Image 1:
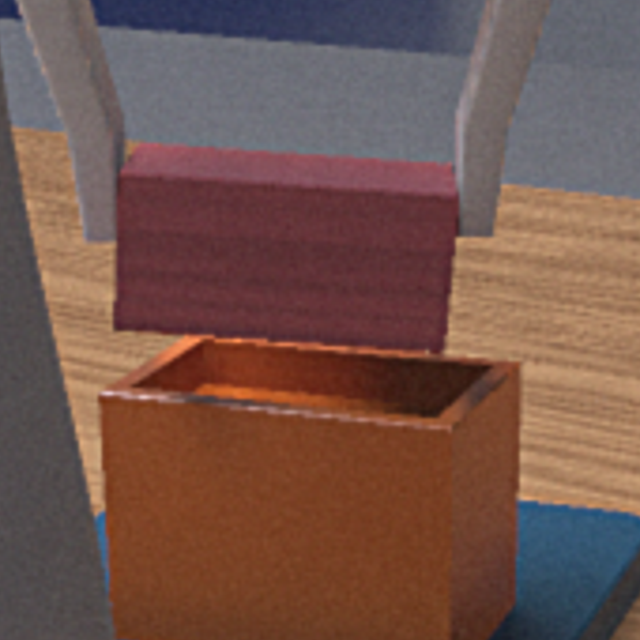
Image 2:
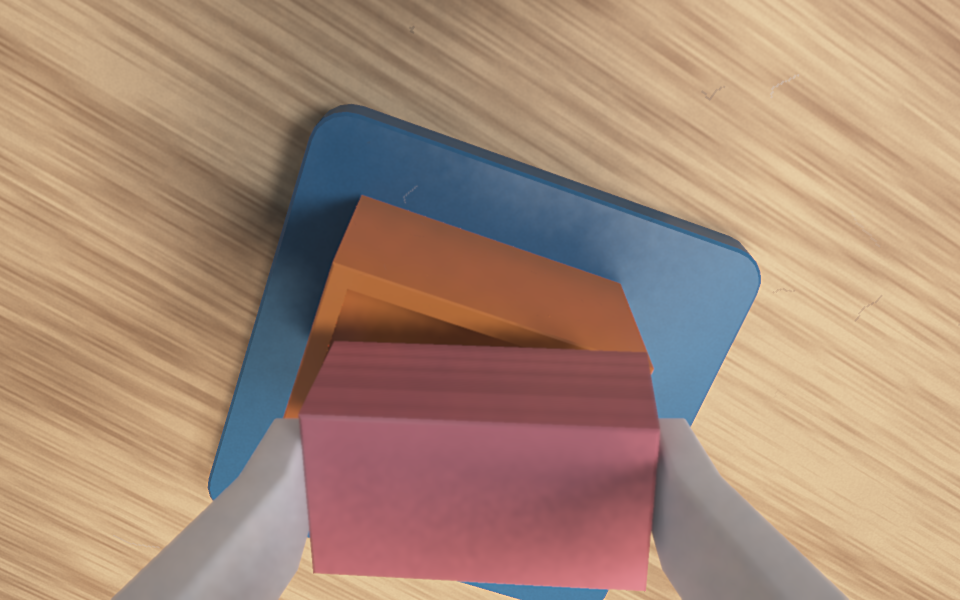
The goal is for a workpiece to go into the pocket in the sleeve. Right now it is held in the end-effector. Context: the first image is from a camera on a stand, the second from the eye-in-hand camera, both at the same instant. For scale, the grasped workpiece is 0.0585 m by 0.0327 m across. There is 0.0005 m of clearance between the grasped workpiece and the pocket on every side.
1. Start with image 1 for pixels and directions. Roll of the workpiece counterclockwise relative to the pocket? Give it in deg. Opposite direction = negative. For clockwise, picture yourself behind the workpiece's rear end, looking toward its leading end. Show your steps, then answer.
Across its leading end, its midline runs from (125, 310) to (438, 332)
Matched to the pocket, that would run from (140, 300) to (431, 344)
So it's rolled about 20° counterclockwise
Final answer: 20
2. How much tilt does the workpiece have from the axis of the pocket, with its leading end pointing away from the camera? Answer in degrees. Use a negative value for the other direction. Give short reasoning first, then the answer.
If it were straight, the workpiece would be seen about 75° from end-on
It's seen about 77° from end-on
Its rear end leans 77 - 75 = 2° away from the camera, so its leading end points toward the camera
Final answer: -2
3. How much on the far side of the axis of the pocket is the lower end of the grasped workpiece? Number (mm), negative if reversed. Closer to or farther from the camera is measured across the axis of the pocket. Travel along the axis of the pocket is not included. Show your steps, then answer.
Image 1: leading end at (282, 321), pocket at (312, 376)
Image 2: leading end at (488, 420), pocket at (461, 406)
Let g be the gap along the axis, d the offset away from image 1's camera, and s the offset to the right in image 1
s ≈ -5.5 mm
In image 1 it looks 9.9 mm out along the axis: 0.96 g + 0.29 d = 9.9
In image 2 it looks 2.6 mm out along the axis: 0.47 g + 0.88 d + 0.07 s = 2.6
Solving: g = 11.1 mm, d = -2.5 mm
Final answer: -2.5
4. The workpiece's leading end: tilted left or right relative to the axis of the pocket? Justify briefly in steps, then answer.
Leading end at (282, 321)
20 mm back along its center line: (289, 211)
If it were straight, that would be at (279, 212)
The difference has a component of 9.4 px right
At about 5.6 px/mm, that's 9.4 / 5.6 = 1.7 mm
Its rear end leans asin(1.7 / 20) = 5° that way, so its leading end points left
Final answer: Left
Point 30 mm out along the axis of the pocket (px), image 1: (310, 214)
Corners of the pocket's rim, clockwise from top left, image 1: (129, 387), (203, 338), (493, 365), (437, 418)
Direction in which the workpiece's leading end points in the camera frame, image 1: [-0.06, 0.92, 0.39]
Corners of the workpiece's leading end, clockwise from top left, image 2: (338, 342), (643, 353), (632, 494), (348, 481)
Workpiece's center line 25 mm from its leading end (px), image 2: (478, 497)
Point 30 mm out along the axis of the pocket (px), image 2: (459, 486)
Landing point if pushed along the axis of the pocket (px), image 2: (488, 393)
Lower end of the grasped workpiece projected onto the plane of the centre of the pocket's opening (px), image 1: (283, 381)
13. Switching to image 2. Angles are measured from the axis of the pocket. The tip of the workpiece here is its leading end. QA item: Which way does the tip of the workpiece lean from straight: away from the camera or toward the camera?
The tip leans 3° toward the camera.
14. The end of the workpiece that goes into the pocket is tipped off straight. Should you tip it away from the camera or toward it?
away
